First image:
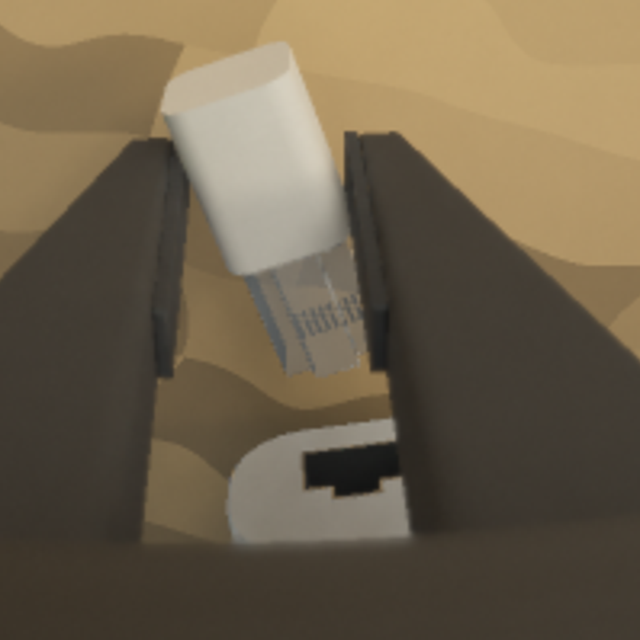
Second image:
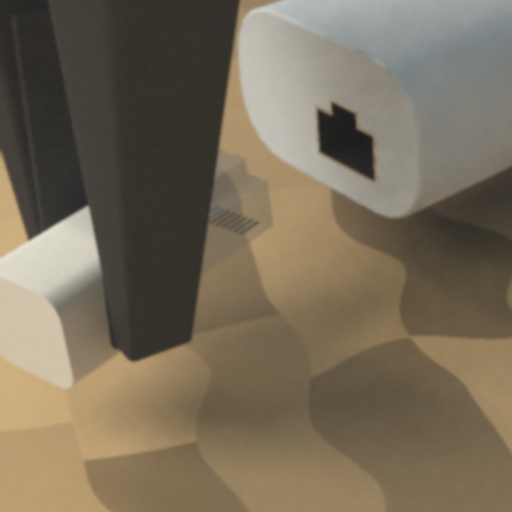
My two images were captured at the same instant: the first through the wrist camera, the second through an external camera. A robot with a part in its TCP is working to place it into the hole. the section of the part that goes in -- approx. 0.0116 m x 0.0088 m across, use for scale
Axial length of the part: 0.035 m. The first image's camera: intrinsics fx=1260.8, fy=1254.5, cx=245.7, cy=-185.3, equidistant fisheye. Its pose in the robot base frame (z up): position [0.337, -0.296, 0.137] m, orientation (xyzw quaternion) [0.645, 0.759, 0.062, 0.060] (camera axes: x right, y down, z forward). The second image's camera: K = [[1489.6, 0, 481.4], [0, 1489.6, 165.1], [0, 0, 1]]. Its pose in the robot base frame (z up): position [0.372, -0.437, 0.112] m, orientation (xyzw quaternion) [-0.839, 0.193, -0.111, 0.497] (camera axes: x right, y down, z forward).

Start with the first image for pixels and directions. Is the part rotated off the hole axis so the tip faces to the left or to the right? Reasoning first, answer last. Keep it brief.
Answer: Tip at (336, 347)
30 mm back along its center line: (242, 117)
If it were straight, that would be at (298, 109)
The difference has a component of 56.8 px to the left
At about 9.73 px/mm, that's 56.8 / 9.73 = 5.8 mm
Its rear end leans asin(5.8 / 30) = 11° that way, so its tip points to the right
Final answer: right

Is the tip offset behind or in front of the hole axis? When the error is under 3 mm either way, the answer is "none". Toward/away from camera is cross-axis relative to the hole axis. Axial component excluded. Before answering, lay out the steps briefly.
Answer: The first image: tip at (336, 347), hole at (354, 464)
The second image: tip at (237, 190), hole at (345, 144)
Let g be the gap along the axis, d the offset away from the first image's camera, and s the offset to the right in the first image
s ≈ 0.0 mm
In the first image it looks 13.7 mm out along the axis: 0.77 g + 0.64 d = 13.7
In the second image it looks 0.0 mm across the axis (down is positive): 0.85 d - 0.53 s = 0.0
Solving: g = 17.8 mm, d = 0.0 mm
Final answer: none

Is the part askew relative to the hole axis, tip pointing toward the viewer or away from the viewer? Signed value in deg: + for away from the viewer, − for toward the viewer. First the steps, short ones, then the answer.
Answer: If it were straight, the part would be seen about 56° from end-on
It's seen about 59° from end-on
Its rear end leans 59 - 56 = 3° away from the viewer, so its tip points toward the viewer
Final answer: -3
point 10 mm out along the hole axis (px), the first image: (344, 400)
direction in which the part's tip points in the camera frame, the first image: [0.35, 0.93, 0.11]
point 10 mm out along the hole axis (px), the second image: (286, 169)
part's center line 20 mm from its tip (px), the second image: (122, 265)
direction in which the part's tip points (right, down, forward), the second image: [0.57, -0.44, 0.70]
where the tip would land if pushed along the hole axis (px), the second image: (345, 144)
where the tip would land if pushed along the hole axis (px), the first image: (355, 464)
